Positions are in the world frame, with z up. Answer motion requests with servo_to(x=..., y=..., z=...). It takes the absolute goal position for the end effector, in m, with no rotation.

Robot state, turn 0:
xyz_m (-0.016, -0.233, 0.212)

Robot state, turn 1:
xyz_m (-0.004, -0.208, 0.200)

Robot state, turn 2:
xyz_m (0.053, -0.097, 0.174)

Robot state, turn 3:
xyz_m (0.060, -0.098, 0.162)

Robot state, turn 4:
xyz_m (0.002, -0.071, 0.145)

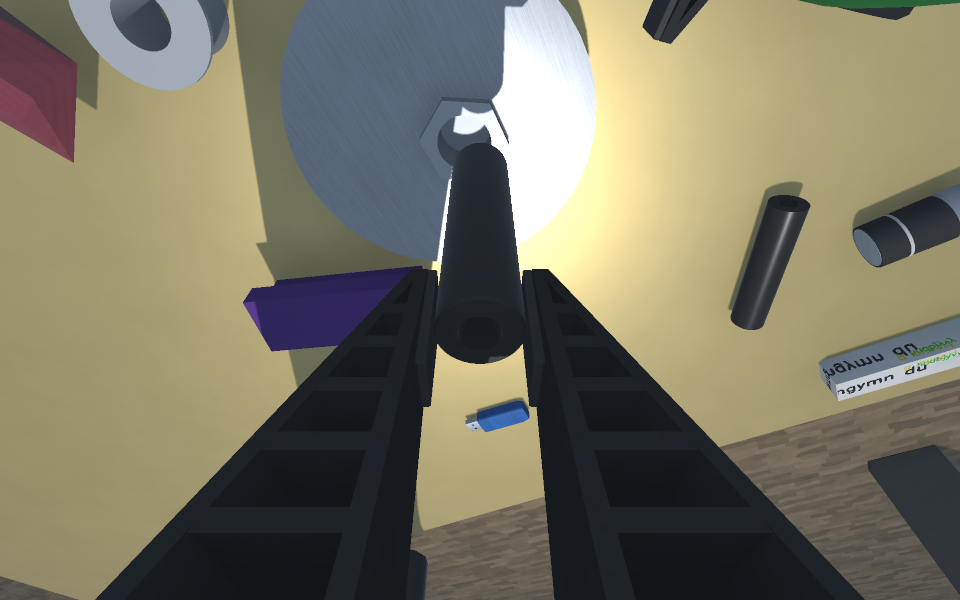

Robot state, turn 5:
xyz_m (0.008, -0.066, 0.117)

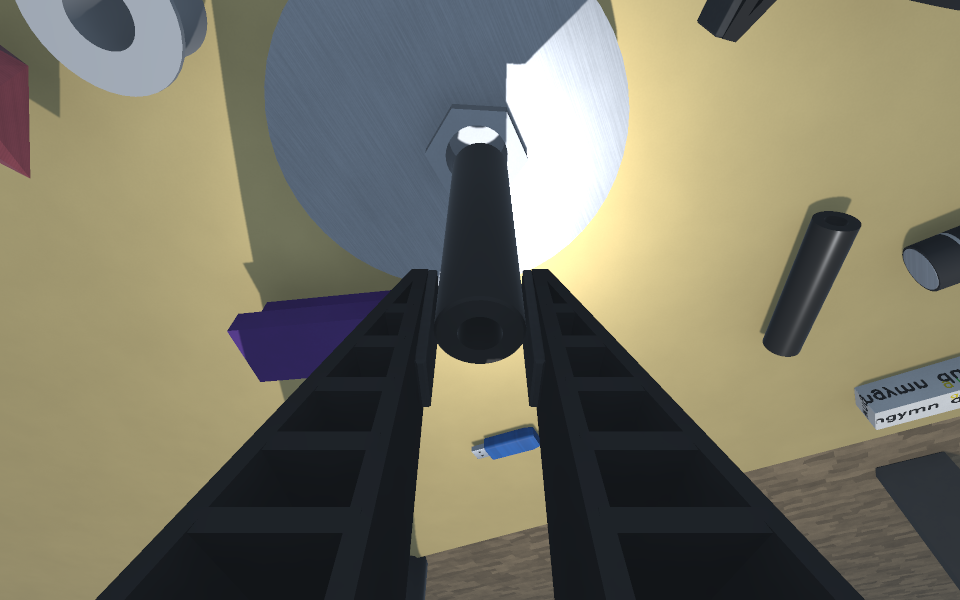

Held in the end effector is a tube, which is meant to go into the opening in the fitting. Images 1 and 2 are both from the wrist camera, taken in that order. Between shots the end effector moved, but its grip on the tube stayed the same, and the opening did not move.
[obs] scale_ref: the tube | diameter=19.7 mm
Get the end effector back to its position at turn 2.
servo_to(x=0.053, y=-0.097, z=0.174)
